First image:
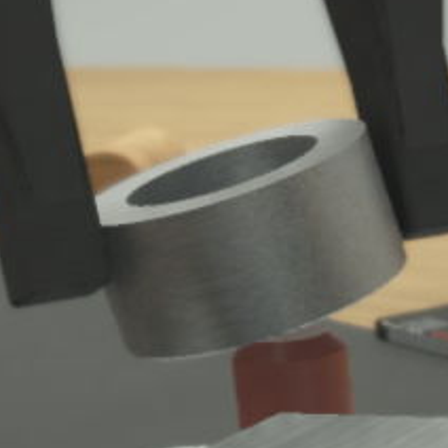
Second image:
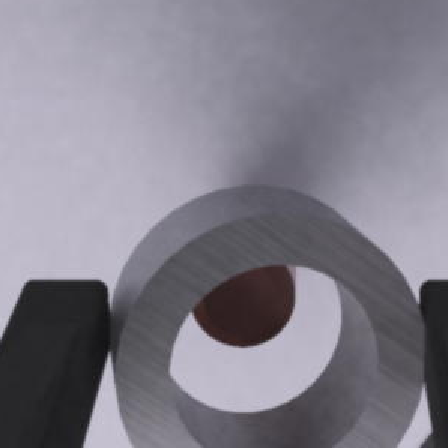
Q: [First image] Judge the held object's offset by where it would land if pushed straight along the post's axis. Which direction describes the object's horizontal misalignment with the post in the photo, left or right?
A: Left
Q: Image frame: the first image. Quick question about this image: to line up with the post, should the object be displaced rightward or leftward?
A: It should be displaced rightward.
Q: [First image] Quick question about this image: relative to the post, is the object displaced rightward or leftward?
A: It's displaced leftward.
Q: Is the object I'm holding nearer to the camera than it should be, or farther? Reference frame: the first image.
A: It's farther than it should be.
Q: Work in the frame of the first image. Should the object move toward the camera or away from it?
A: toward
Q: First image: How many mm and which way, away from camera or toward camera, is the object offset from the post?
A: 1.0 mm away from the camera.
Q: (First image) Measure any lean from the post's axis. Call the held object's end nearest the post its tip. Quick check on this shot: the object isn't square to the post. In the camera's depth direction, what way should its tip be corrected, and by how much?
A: Toward the camera, 4°
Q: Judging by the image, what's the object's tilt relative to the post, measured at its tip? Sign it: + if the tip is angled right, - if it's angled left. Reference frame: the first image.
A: 12°
